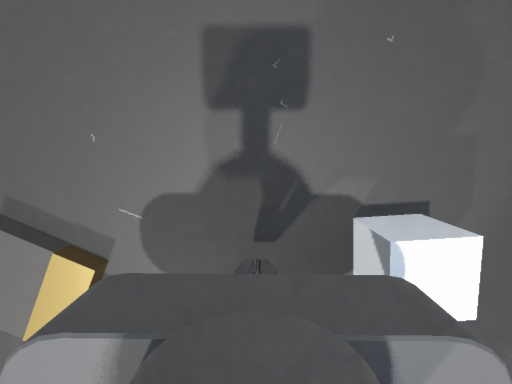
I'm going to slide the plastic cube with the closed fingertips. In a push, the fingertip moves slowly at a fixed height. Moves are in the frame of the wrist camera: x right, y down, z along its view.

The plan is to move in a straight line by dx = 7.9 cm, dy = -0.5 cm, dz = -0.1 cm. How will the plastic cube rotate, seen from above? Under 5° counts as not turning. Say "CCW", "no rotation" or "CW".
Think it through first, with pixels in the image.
The push goes from (255, 261) to (388, 254).
In the image, it goes mostly right.
The center of mass is at (406, 261). Projected to the push's height, it's at (394, 253).
The push's line passes through the center of mass.
Pushing right, through the center of mass, slides it with almost no turn.
Answer: no rotation

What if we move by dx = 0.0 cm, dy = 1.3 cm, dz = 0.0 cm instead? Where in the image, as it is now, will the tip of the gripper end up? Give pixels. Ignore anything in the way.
(255, 284)
